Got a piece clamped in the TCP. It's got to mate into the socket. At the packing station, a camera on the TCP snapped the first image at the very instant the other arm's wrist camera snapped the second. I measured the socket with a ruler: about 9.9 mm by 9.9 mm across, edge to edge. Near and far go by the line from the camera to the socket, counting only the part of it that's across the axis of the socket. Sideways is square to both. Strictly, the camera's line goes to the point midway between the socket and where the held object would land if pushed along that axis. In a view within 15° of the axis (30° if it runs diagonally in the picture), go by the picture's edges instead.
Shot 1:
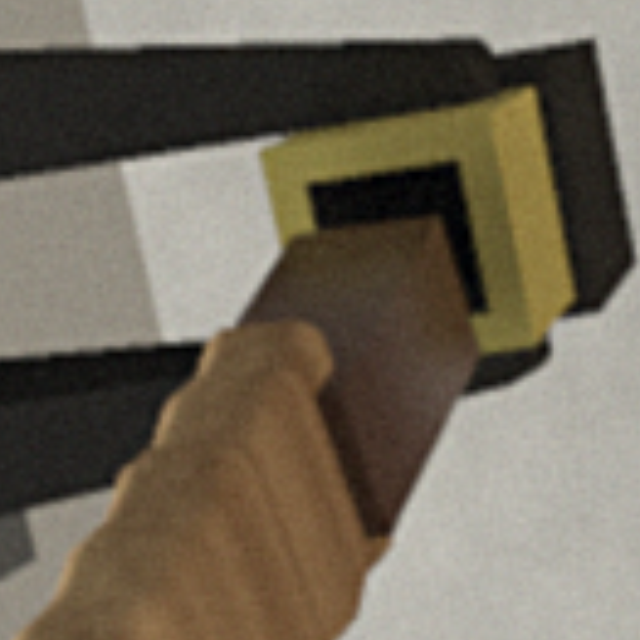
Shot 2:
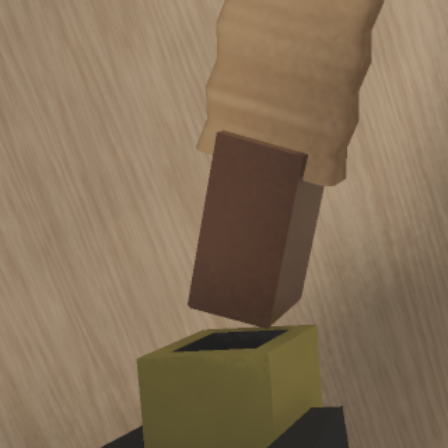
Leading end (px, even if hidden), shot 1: [390, 290]
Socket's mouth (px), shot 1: [398, 248]
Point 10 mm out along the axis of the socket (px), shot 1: [365, 272]
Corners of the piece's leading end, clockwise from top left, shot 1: [299, 233], [437, 217], [479, 345], [344, 360]
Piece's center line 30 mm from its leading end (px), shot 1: [233, 568]
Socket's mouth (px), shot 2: [233, 340]
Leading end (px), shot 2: [246, 304]
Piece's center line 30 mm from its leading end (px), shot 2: [293, 58]
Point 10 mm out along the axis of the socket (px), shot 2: [226, 257]
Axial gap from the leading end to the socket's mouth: 4.2 mm
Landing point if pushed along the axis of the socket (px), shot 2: [249, 339]
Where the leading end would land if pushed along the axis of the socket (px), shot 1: [403, 279]
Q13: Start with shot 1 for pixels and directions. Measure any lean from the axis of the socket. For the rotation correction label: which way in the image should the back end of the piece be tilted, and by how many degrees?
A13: Right, 6.5°
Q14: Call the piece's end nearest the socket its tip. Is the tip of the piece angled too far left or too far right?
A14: Too far right
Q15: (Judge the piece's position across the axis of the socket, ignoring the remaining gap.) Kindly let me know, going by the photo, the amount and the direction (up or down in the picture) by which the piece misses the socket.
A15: Down, 2.0 mm
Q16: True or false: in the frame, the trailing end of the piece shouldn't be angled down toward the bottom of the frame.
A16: True
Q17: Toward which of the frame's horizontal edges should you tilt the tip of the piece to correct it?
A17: Toward the bottom edge
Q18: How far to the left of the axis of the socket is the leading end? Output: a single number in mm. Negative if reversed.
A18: -0.2
